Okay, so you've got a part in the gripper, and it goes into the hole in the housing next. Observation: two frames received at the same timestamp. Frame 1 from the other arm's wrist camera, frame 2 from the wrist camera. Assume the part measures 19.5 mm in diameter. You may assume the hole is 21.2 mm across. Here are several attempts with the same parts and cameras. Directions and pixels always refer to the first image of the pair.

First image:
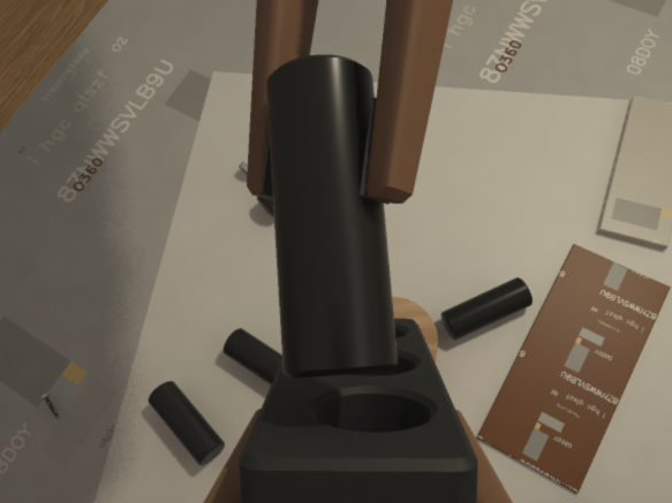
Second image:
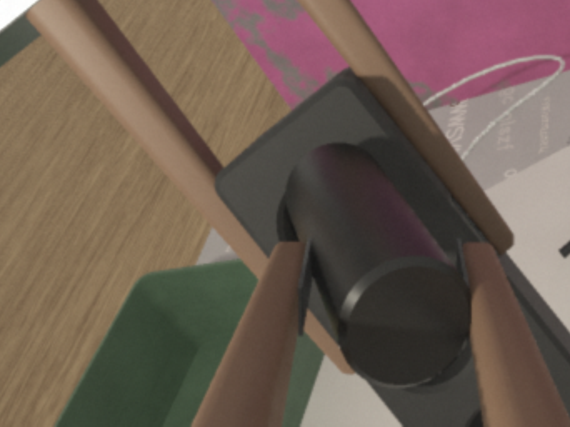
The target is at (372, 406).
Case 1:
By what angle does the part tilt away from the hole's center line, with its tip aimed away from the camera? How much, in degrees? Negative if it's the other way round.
-17
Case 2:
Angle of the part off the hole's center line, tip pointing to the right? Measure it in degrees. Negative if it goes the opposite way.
5
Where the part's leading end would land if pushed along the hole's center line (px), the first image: (341, 419)

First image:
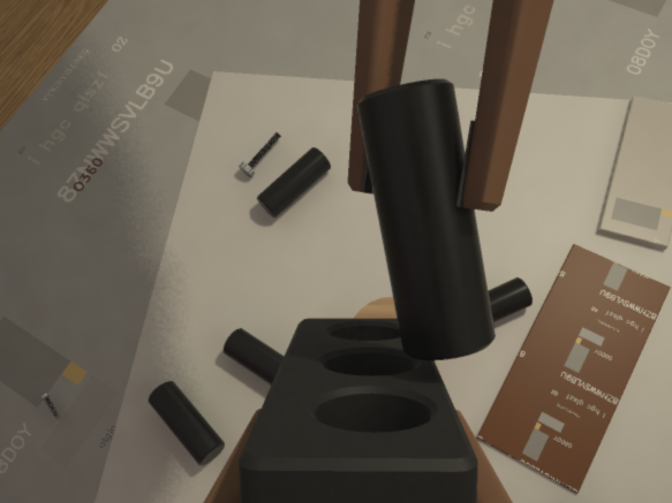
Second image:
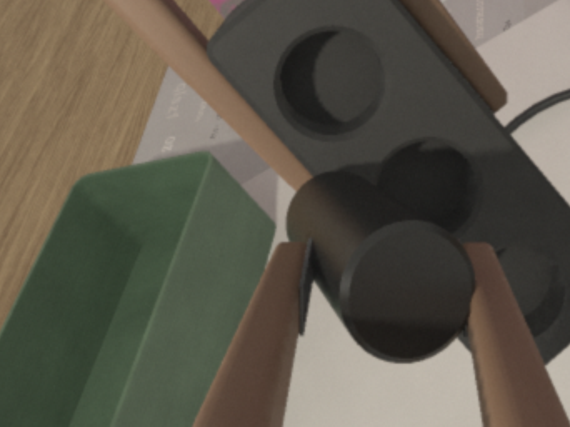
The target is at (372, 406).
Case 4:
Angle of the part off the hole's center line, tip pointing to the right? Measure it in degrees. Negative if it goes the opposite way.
11
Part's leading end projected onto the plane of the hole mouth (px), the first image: (448, 374)

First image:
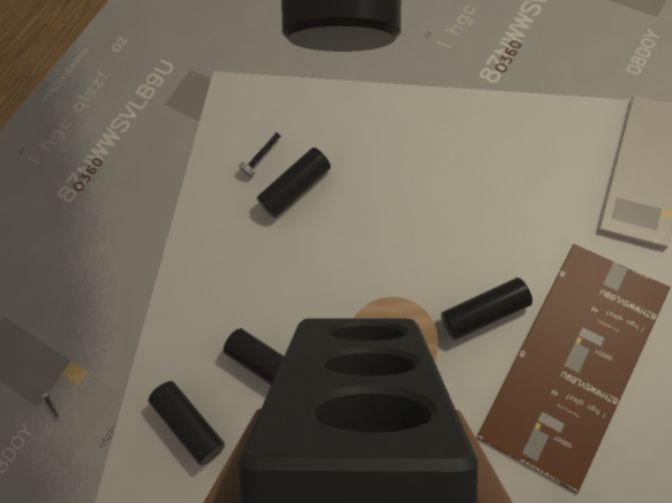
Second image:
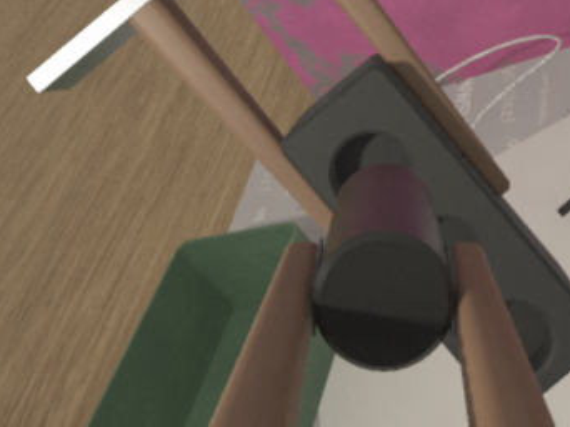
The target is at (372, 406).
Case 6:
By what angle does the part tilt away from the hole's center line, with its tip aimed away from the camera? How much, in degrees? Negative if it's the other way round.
0
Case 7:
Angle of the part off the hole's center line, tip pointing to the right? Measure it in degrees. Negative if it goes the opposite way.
0
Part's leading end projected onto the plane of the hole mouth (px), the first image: (342, 408)
